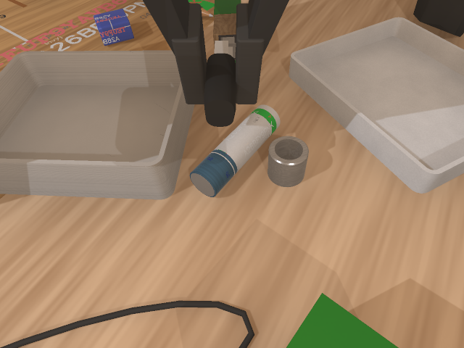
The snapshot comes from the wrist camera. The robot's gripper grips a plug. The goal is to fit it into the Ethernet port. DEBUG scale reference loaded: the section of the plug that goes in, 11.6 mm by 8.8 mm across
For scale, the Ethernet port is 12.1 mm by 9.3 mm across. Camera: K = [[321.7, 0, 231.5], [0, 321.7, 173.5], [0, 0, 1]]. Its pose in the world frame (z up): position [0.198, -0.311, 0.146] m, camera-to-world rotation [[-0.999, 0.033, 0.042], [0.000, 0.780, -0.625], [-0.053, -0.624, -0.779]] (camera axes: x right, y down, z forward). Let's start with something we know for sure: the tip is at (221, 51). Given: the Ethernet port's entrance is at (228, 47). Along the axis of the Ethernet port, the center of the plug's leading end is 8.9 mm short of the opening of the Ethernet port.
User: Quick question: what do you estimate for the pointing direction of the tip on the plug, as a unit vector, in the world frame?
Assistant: [0.00, -1.00, 0.00]

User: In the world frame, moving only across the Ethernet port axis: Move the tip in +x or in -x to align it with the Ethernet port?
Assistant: -x

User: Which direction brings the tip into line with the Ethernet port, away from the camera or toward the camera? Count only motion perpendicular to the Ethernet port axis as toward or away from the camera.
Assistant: away

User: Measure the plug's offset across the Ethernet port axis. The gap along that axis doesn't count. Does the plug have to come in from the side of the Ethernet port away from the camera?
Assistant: No

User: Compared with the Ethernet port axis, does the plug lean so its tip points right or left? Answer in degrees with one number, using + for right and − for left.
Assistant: 0

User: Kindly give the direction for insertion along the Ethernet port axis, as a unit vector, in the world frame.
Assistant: [0.00, -1.00, 0.00]

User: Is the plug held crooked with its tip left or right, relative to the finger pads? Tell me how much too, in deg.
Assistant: 0 degrees

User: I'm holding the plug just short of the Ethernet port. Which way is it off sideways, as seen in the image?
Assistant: Left.

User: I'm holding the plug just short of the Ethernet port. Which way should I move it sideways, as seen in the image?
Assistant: Right.

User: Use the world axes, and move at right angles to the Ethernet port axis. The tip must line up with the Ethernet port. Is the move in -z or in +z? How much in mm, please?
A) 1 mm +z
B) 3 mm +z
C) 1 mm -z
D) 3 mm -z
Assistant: D
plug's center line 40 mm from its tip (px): (220, 101)
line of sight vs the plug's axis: 30 degrees
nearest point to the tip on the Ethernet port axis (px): (228, 57)
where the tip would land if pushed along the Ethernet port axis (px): (222, 42)
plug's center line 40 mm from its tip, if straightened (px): (220, 101)
